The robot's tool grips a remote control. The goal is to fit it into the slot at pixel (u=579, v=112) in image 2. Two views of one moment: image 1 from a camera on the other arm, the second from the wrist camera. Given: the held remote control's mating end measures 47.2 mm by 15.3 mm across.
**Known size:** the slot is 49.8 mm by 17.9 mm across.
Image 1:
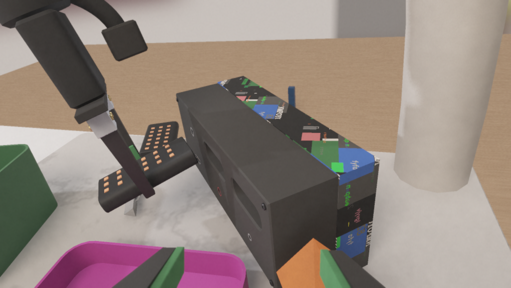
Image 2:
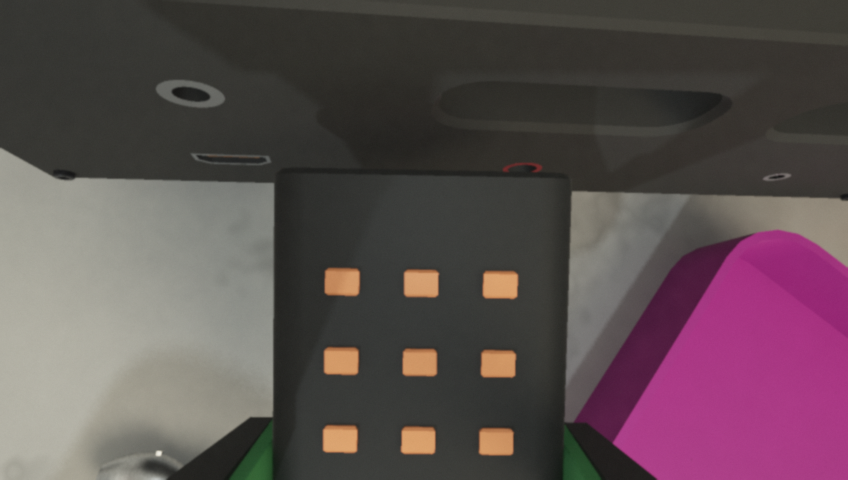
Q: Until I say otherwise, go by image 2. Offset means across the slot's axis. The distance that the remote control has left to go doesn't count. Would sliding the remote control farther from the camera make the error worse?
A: No
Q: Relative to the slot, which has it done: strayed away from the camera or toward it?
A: toward
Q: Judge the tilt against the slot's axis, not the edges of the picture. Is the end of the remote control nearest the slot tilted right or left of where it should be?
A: right
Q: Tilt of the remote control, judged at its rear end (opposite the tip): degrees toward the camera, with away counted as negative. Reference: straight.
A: -12°
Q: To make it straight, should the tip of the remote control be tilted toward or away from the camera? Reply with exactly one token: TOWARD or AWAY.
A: AWAY
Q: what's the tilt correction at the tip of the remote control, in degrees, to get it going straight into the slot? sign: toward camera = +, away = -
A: -12°
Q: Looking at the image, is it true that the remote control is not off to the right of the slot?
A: Yes
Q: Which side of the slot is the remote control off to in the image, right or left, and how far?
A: Left, 26.5 mm
